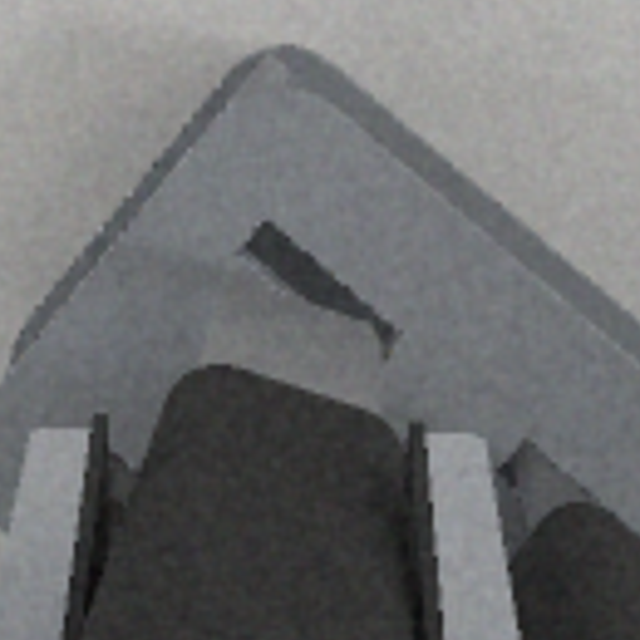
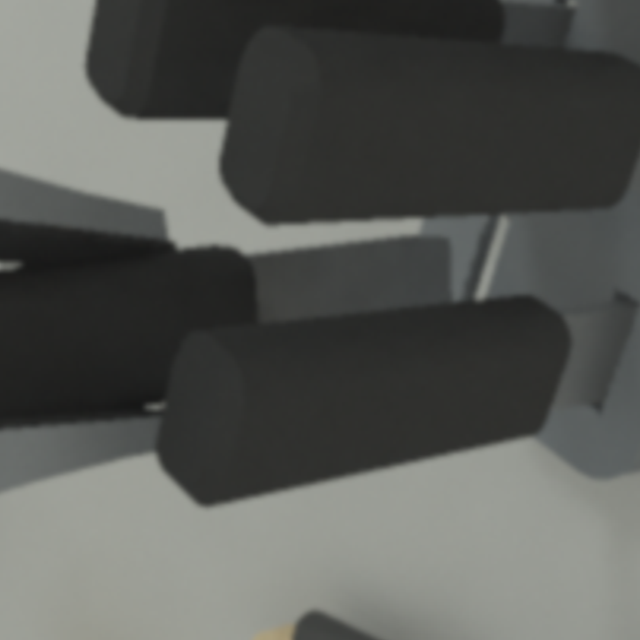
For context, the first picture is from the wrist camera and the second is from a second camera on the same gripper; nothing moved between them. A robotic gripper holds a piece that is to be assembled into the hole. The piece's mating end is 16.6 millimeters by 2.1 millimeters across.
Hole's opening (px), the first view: (319,294)
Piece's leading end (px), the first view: (302,306)
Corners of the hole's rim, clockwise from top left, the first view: (264,219), (402,336), (375,370), (238,253)
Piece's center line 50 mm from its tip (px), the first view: (269,511)
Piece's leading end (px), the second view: (449,281)
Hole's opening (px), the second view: (482,266)
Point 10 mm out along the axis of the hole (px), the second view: (437,270)
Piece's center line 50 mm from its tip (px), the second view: (181,323)
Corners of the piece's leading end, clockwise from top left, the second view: (445,237), (450,237), (453,325), (449,325)
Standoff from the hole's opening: 6.9 mm
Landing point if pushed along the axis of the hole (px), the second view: (479,278)
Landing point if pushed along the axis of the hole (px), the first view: (302,284)

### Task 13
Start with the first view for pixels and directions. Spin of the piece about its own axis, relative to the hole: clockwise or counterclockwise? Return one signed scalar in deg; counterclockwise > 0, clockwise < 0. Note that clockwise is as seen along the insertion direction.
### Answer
22.9

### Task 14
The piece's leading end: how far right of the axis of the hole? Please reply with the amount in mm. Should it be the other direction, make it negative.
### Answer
-1.8

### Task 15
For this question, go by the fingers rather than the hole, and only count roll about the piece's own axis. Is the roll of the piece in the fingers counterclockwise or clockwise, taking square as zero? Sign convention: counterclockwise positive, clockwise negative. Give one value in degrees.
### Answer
-15.3

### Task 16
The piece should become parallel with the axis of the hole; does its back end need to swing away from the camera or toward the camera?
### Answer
Away

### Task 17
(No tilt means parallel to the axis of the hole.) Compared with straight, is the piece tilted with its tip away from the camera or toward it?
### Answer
It's tilted with its tip away from the camera.

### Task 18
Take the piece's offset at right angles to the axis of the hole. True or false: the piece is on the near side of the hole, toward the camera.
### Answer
True

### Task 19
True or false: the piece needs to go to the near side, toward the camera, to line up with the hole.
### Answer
False
